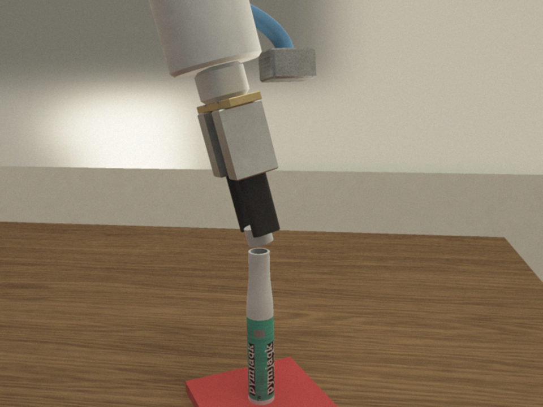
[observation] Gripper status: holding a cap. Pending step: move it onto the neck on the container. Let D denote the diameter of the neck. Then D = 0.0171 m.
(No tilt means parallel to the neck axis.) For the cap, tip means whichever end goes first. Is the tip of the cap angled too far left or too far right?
Too far right
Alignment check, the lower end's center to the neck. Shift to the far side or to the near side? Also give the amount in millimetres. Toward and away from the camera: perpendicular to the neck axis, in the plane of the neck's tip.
Unclear from this view: somewhere between 10.0 mm to the near side and 1.0 mm to the far side. I'd look again from closer, or from another side.
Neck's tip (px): (258, 251)
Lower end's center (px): (260, 242)
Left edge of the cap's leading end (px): (248, 245)
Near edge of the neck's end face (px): (258, 254)
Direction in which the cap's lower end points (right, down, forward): [0.24, 0.95, 0.19]
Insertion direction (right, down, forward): [0.01, 0.97, 0.24]
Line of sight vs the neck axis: 71°
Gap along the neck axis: 6.0 mm
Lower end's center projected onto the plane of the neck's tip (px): (261, 249)
